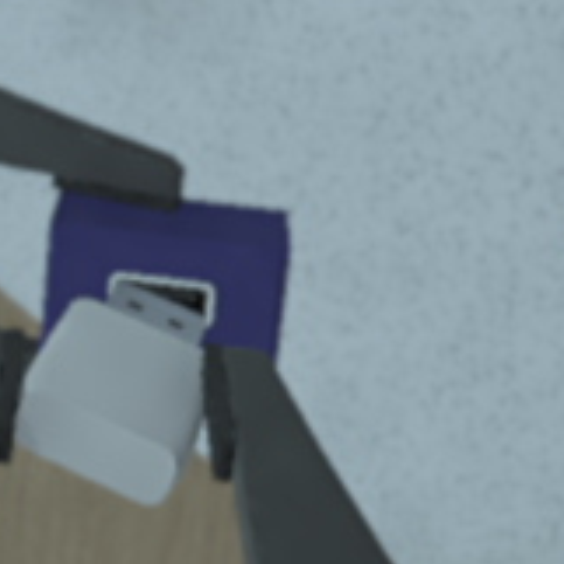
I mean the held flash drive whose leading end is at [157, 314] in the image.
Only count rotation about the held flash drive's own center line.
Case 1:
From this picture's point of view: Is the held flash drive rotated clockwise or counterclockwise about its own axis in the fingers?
Clockwise
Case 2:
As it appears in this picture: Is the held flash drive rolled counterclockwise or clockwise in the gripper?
Clockwise
